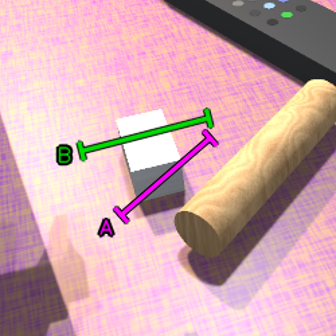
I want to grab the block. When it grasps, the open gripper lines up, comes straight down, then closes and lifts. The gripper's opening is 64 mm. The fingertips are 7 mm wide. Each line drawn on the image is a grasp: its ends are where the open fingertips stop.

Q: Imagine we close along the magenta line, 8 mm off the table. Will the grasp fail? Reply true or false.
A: true
